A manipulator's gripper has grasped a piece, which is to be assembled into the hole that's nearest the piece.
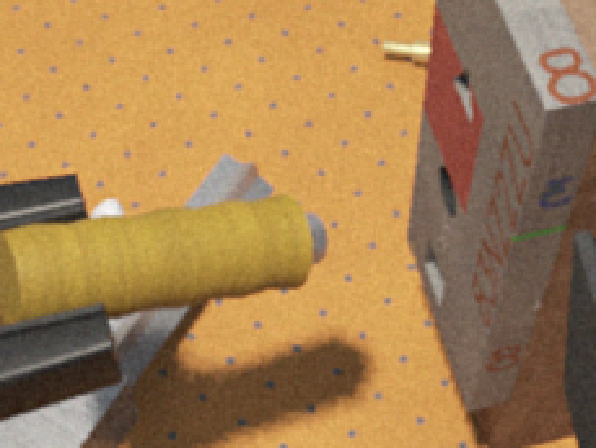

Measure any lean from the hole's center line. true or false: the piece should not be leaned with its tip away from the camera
true
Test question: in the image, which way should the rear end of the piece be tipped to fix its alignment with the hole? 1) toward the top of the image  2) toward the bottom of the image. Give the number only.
2
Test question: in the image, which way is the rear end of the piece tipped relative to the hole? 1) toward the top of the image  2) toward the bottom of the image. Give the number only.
1
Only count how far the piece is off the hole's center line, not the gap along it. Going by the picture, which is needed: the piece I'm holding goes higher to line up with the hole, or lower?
higher
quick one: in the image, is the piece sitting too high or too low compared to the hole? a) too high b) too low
b
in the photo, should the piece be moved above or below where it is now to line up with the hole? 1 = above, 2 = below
1
